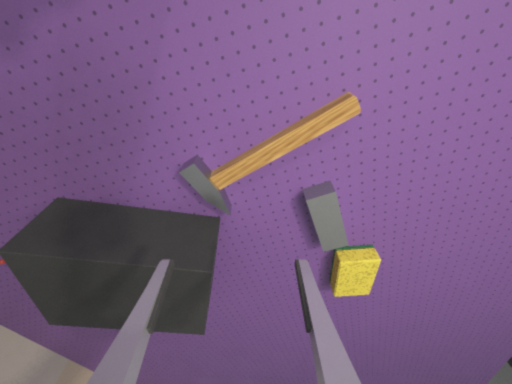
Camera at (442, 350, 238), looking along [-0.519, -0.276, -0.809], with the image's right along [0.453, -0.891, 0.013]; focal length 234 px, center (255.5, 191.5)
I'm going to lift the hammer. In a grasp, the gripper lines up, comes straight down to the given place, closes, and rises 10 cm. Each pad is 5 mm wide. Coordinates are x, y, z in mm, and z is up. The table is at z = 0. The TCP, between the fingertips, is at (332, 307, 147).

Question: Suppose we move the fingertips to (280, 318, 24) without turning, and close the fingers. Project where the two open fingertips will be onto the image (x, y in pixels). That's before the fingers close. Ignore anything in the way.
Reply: (181, 194) and (245, 195)

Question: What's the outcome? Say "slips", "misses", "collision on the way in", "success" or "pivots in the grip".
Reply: misses

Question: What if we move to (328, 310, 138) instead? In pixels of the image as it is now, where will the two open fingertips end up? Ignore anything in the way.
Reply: (172, 251) and (285, 251)

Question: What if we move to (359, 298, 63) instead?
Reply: (220, 164) and (306, 164)

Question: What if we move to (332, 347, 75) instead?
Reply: (148, 173) and (239, 174)

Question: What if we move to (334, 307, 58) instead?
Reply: (201, 178) and (281, 178)

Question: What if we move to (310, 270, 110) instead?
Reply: (223, 251) and (311, 251)

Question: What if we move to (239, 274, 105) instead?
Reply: (193, 288) and (266, 287)

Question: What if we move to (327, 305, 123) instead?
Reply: (184, 237) and (288, 237)

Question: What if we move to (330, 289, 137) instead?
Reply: (204, 258) and (314, 258)
